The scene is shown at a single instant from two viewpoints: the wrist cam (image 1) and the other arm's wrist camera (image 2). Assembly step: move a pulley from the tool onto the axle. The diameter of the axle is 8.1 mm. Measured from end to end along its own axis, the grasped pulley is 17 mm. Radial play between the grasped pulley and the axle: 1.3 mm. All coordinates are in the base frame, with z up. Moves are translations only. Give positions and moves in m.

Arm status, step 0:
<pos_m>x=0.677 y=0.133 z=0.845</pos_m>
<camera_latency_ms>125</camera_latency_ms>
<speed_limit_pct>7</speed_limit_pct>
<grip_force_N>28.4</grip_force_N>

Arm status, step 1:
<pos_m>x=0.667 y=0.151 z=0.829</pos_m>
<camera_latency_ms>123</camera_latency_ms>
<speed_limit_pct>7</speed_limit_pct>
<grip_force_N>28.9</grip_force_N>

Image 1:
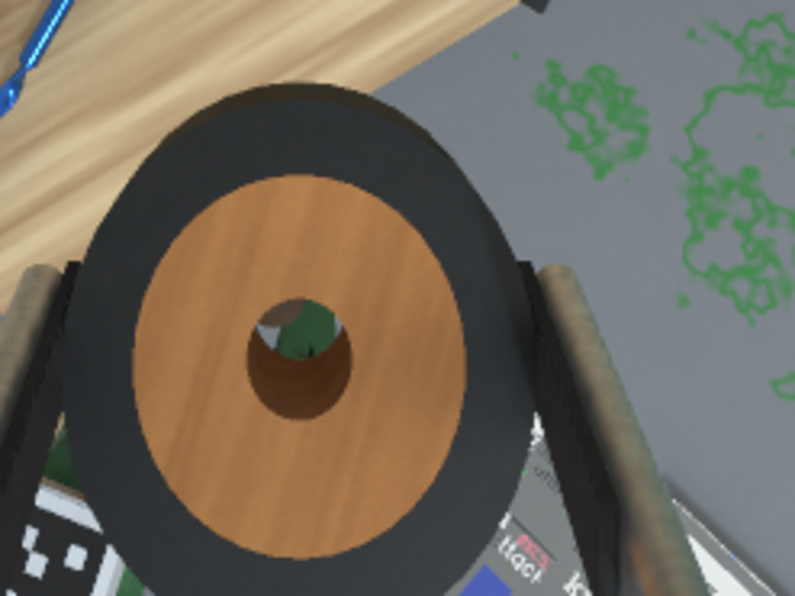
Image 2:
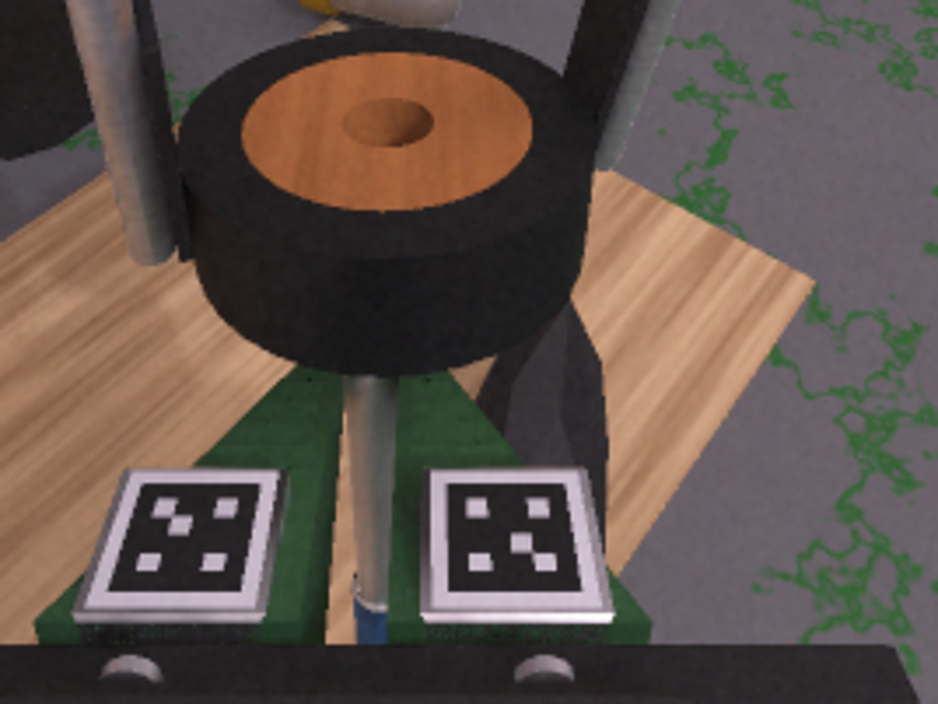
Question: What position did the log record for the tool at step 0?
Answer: x=0.677 y=0.133 z=0.845

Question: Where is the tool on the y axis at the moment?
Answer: 0.151 m

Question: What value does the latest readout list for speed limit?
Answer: 7%
